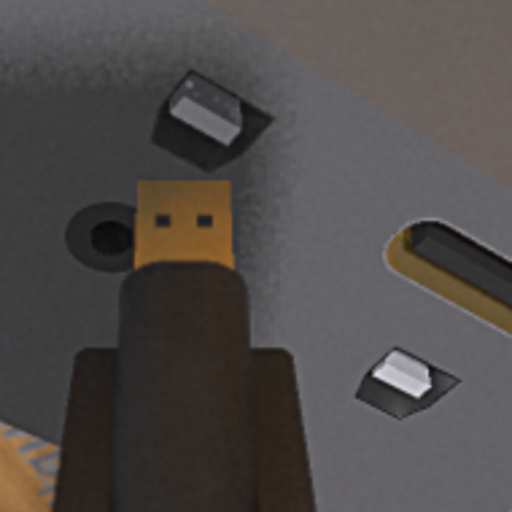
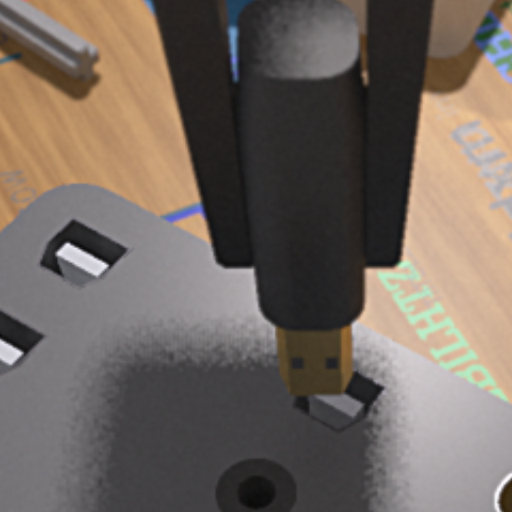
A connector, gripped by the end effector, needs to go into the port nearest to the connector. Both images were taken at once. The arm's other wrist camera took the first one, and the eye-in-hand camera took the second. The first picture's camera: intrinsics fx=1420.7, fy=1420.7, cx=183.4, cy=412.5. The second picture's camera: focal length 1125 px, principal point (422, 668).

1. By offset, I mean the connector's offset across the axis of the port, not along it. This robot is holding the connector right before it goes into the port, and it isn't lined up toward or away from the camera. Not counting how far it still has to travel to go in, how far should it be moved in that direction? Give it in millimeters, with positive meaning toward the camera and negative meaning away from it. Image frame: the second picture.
-2.9 mm

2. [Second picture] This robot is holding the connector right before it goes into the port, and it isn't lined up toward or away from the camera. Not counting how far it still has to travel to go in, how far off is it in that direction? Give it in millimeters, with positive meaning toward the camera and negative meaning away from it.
+2.9 mm

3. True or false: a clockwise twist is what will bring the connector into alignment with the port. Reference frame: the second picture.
True

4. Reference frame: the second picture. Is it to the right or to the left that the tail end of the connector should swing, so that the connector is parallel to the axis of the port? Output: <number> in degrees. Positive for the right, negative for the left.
0
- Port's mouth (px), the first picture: (206, 126)
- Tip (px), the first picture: (183, 211)
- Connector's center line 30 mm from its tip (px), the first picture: (183, 469)
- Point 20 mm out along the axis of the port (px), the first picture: (208, 274)
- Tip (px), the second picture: (316, 369)
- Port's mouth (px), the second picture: (335, 394)
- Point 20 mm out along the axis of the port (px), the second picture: (331, 272)
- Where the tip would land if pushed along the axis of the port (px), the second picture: (318, 415)
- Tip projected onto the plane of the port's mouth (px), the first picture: (183, 152)
